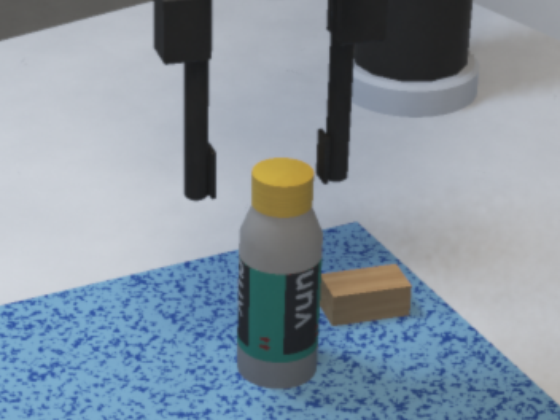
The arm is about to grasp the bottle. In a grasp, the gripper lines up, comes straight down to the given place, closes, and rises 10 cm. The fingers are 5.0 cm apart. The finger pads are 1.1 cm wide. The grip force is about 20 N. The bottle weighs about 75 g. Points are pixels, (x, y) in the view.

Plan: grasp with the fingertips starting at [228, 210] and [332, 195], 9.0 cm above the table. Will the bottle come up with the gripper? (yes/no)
yes
